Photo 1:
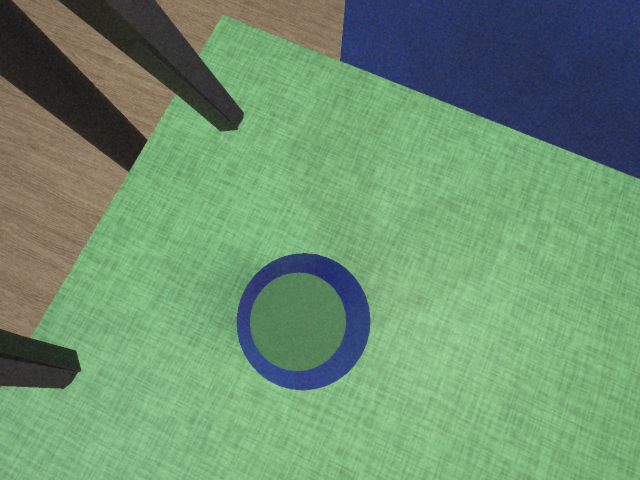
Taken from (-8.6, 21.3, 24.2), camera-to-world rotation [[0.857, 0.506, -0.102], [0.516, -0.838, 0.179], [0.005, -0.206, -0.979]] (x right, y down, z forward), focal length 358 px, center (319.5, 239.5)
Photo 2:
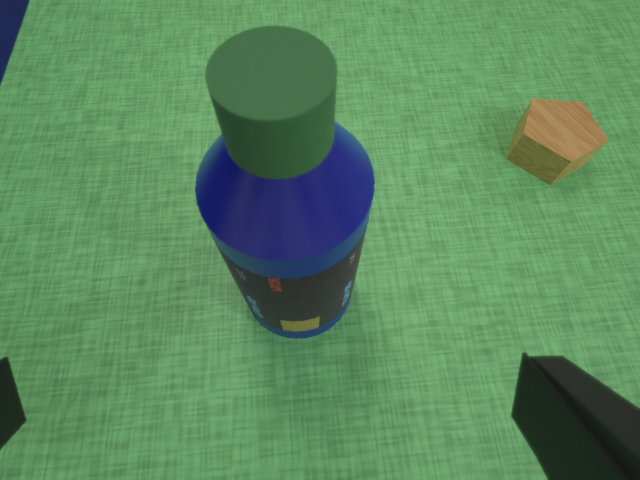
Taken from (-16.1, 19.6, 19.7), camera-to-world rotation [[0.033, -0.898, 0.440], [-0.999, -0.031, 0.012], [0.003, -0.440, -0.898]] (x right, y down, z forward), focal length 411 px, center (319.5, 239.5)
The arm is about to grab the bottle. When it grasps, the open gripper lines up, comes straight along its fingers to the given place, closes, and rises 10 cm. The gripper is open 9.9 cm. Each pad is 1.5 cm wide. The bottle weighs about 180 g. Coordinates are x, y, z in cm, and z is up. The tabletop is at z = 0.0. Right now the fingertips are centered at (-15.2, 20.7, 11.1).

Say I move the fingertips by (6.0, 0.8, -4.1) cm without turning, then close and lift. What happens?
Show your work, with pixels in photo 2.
Open fingertips: (131, 221) and (412, 219)
Their height above the table: 7.0 cm
Way in: clear.
The fingers overlap it by 3.7 cm from their tips.
Width at the pads: 5.3 cm
Once gripped, the pads press on it head-on.
Weight: about 180 g
Center of mass: (292, 235)
The pads can hold that.
Answer: It's held firmly, and lifts cleanly.
